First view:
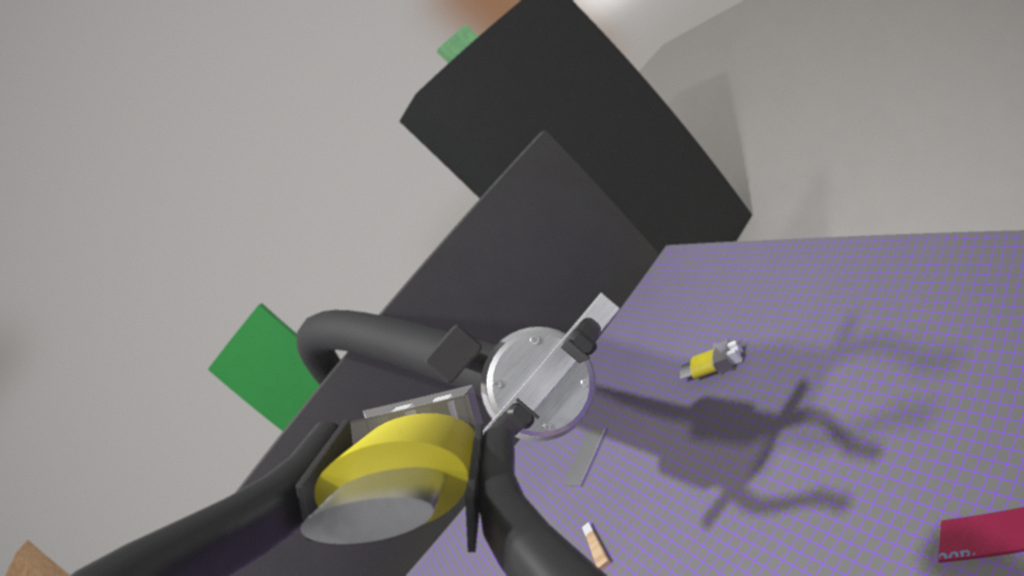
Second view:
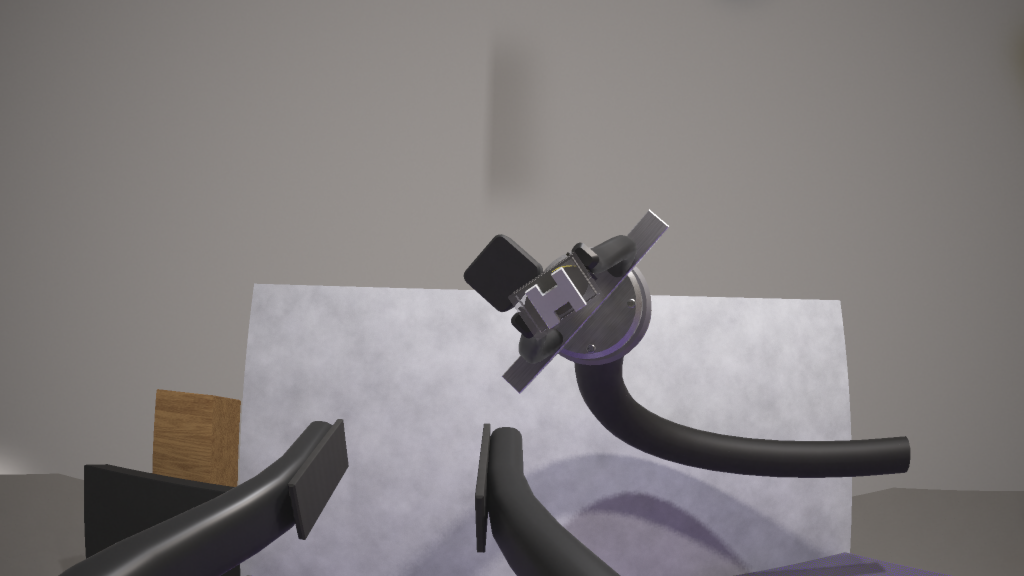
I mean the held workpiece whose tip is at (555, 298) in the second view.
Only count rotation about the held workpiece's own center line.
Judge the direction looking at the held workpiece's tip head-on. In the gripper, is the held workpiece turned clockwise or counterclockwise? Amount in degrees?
15 deg clockwise
